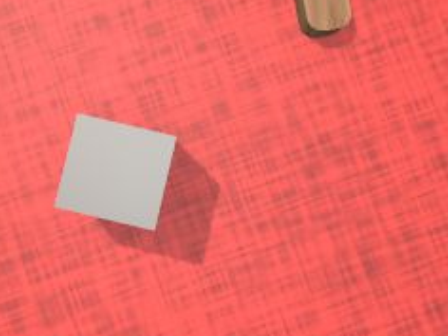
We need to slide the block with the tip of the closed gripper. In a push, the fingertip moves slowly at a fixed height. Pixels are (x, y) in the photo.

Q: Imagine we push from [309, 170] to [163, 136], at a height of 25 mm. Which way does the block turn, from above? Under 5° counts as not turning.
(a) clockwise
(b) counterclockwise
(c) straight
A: b
